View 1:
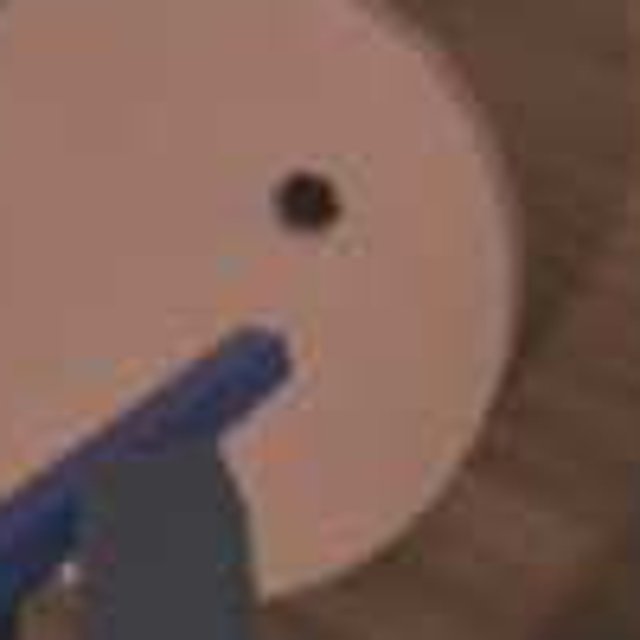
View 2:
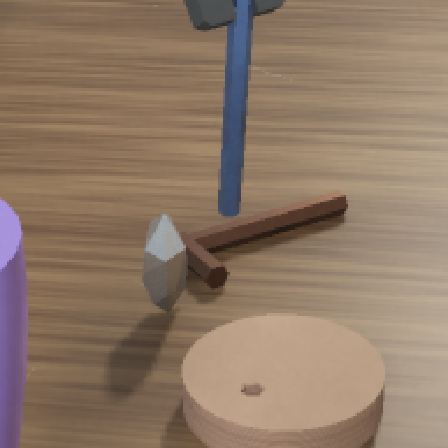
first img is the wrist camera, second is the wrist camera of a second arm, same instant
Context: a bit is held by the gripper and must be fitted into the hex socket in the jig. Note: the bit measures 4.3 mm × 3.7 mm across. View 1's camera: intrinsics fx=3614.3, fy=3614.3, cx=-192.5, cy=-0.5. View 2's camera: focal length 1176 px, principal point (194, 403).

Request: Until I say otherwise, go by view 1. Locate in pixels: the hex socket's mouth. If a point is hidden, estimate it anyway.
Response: (305, 205)
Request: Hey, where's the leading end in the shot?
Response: (258, 361)
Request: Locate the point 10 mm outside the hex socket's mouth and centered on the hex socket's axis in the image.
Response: (280, 224)
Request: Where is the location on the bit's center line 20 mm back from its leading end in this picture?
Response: (157, 438)
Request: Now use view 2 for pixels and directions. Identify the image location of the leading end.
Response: (228, 213)
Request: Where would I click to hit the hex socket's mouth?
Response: (252, 389)
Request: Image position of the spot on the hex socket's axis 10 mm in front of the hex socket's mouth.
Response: (252, 349)
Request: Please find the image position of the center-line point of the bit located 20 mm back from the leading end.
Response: (235, 111)
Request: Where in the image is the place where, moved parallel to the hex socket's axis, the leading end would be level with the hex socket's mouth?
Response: (231, 382)
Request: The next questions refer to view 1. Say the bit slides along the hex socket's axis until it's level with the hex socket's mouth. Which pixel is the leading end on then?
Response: (359, 263)
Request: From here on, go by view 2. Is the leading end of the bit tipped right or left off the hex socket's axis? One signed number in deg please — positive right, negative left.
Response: -4
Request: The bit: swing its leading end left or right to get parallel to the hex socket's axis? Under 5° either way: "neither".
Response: neither
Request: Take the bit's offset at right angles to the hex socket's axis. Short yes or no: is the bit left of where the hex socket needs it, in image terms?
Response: Yes
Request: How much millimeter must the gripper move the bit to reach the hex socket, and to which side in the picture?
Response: 4.4 mm to the right
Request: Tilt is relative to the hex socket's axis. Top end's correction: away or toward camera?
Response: toward
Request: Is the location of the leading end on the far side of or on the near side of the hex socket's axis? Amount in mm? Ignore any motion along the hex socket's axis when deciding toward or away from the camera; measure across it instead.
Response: 2.5 mm to the far side
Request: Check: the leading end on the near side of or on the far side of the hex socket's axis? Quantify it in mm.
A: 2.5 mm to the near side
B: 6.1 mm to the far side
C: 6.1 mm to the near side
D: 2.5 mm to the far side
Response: D
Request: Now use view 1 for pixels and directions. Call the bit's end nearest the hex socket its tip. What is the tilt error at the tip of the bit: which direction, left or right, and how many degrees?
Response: Right, 5°
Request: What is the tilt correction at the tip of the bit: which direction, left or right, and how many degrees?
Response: Left, 5°
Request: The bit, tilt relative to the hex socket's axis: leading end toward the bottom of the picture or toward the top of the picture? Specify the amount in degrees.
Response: 2° up
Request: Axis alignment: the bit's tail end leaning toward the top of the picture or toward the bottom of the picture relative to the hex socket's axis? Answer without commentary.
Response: down
